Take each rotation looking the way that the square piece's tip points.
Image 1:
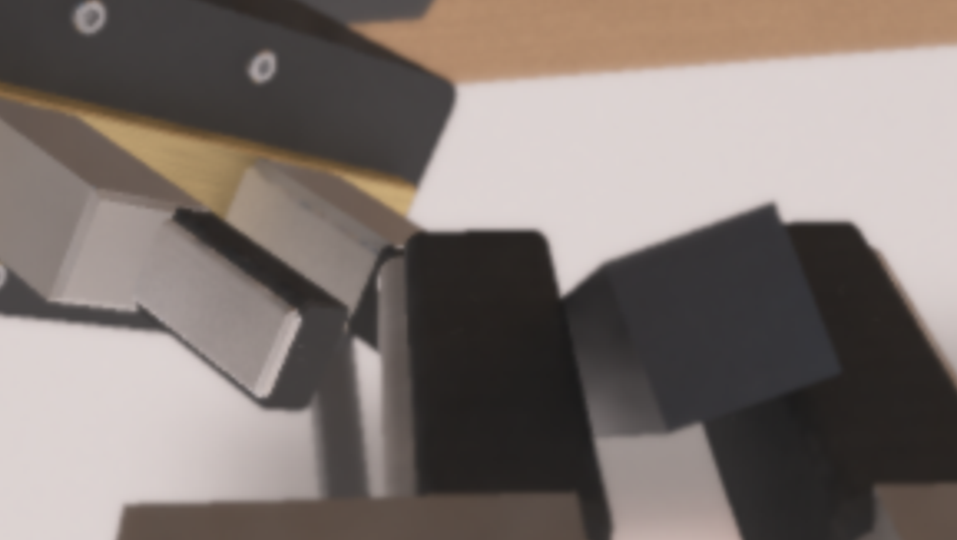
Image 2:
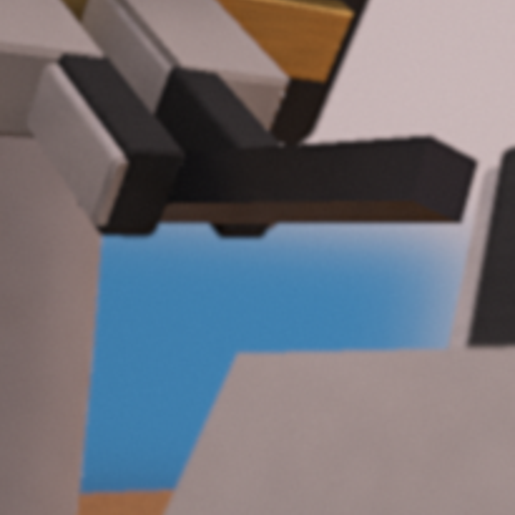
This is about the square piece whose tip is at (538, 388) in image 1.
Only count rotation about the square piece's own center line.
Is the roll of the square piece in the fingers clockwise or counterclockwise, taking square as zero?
counterclockwise

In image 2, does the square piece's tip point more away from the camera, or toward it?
toward
